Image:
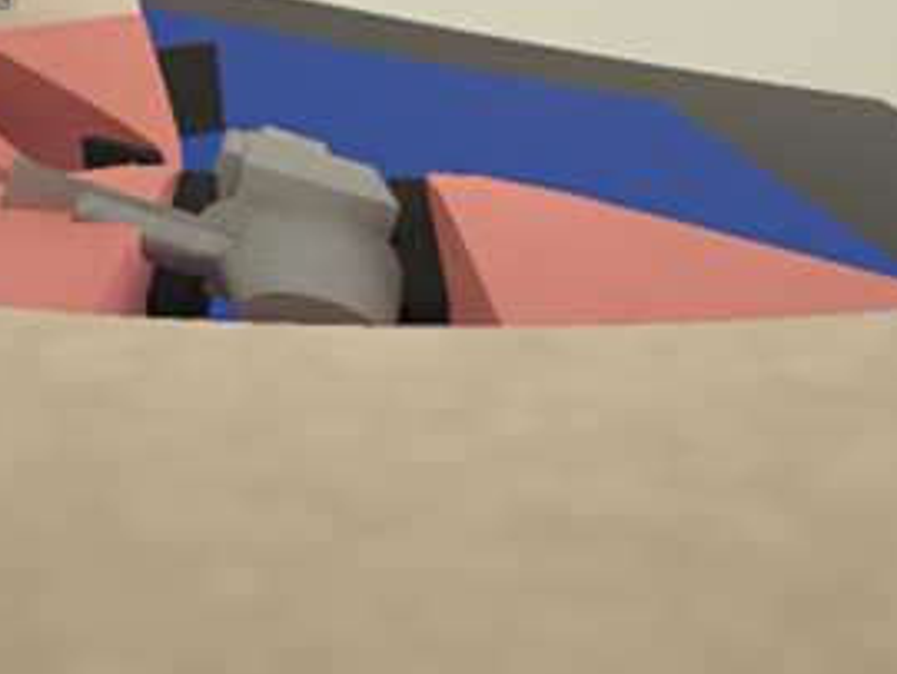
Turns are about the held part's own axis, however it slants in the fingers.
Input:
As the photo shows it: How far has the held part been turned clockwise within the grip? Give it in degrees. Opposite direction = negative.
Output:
15
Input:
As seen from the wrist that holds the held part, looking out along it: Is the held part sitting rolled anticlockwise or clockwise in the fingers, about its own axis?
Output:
Clockwise
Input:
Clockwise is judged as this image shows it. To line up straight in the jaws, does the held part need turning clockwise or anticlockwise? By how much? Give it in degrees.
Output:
15 degrees anticlockwise
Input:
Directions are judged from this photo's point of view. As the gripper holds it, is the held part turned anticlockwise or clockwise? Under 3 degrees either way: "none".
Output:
Clockwise
